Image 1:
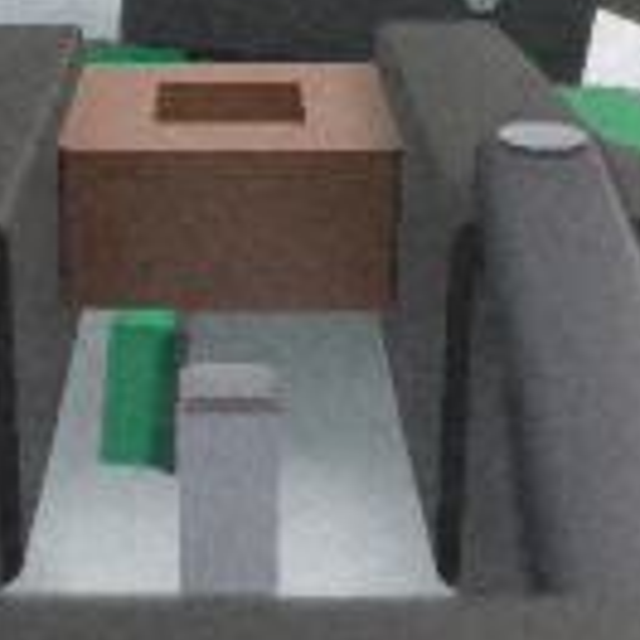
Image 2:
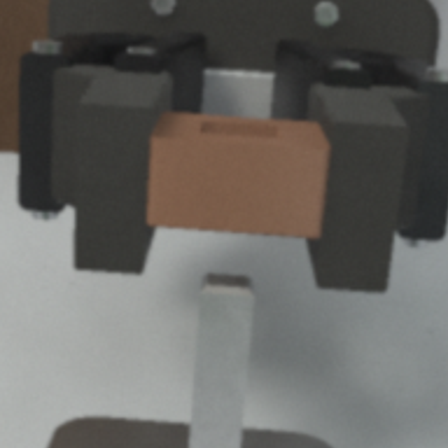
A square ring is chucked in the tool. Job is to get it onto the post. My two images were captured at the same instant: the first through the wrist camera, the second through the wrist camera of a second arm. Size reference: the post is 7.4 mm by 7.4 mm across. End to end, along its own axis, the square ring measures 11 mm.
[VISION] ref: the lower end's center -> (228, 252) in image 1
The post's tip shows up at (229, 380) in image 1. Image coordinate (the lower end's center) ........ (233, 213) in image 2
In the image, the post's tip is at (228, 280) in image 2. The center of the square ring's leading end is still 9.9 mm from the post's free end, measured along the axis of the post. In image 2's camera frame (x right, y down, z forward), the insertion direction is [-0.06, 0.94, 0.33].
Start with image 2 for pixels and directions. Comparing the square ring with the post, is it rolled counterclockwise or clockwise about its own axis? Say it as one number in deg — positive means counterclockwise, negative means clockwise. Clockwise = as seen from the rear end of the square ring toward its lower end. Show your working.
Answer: Across its lower end, its midline runs from (152, 207) to (315, 218)
Matched to the post, that would run from (152, 207) to (315, 218)
So it's rolled about 0°
Final answer: 0

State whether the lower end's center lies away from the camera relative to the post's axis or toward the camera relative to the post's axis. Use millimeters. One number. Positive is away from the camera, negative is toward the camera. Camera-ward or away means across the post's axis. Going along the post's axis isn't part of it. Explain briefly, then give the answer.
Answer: Image 2: lower end at (233, 213), post at (228, 280)
Image 1: lower end at (228, 252), post at (229, 380)
Let g be the gap along the axis, d the offset away from image 2's camera, and s the offset to the right in image 2
s ≈ 0.0 mm
In image 2 it looks 9.2 mm out along the axis: 0.96 g + 0.29 d = 9.2
In image 1 it looks 9.3 mm out along the axis: 0.9 g - 0.43 d + 0.01 s = 9.3
Solving: g = 9.9 mm, d = -1.0 mm
Final answer: -1.0
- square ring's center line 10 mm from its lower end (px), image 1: (229, 121)
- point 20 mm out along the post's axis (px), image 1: (229, 122)
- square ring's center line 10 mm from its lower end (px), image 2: (239, 139)
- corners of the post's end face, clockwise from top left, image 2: (208, 273), (248, 276), (248, 288), (207, 285)
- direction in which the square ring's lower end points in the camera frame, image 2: [-0.06, 0.94, 0.33]
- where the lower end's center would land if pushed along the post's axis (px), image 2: (228, 282)
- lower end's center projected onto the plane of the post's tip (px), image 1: (228, 376)
